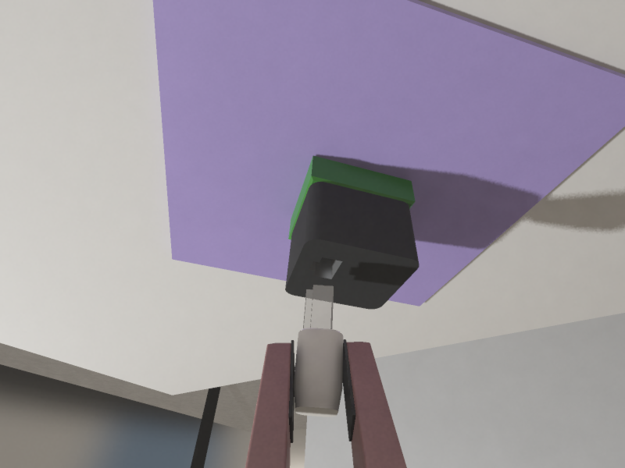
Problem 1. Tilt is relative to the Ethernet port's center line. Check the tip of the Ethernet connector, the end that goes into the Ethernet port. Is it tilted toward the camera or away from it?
Toward the camera
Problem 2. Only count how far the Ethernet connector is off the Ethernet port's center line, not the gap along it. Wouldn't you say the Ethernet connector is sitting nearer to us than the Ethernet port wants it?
Yes
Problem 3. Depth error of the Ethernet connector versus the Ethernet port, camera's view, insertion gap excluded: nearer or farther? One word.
nearer
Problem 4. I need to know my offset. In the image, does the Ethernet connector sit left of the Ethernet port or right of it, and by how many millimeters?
Left of it, 1.1 mm
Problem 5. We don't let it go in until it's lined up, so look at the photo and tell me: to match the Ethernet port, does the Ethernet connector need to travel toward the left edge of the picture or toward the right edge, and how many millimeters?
Toward the right edge, 1.1 mm
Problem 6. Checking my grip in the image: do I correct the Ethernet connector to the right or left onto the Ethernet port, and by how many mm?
Right, 1.1 mm
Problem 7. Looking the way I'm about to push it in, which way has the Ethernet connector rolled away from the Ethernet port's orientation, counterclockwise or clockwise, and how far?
Counterclockwise, 15°.
